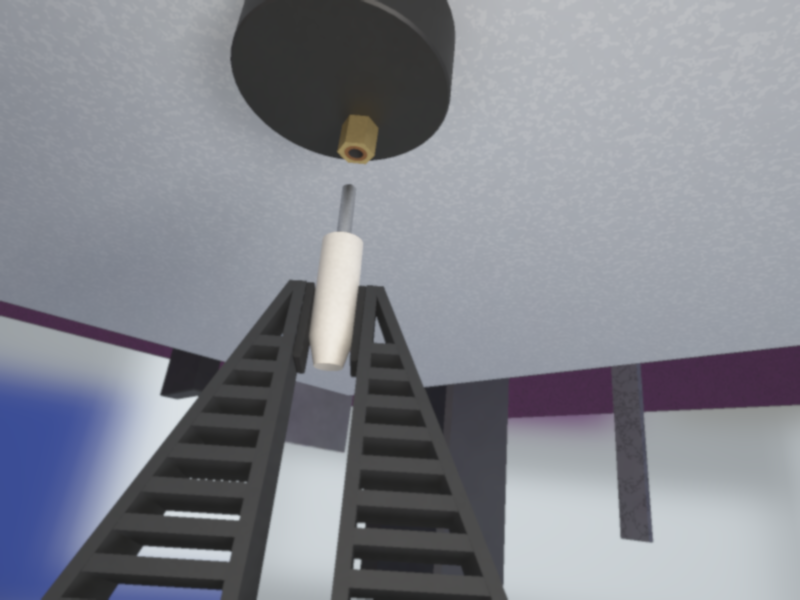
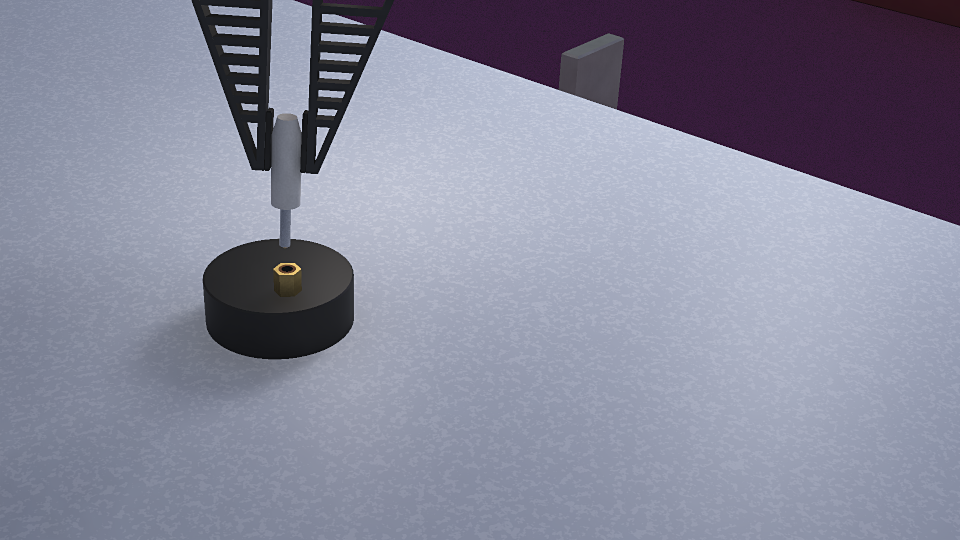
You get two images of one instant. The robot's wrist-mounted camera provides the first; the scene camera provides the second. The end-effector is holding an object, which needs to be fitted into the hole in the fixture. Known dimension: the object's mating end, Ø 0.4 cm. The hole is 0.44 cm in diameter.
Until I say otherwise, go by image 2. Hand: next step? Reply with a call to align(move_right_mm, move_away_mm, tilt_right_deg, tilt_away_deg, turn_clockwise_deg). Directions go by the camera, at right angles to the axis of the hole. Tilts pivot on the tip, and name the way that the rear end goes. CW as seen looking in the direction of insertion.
align(0.5, 1.2, -3, -2, 0)
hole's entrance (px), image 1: [355, 153]
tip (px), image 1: [349, 186]
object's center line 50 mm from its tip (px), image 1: [329, 358]
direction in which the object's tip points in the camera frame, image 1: [0.06, -0.91, 0.40]
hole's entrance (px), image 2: [287, 268]
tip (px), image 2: [284, 246]
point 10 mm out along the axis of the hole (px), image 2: [286, 246]
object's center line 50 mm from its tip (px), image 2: [287, 122]
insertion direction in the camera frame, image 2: [-0.04, 0.86, 0.50]
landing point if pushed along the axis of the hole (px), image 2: [285, 270]
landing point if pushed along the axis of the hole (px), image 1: [354, 156]

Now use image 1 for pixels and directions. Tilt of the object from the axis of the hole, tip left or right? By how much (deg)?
left, 2°

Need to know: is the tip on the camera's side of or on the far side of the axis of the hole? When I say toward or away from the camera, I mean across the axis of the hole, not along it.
far side

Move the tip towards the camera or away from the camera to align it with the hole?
towards
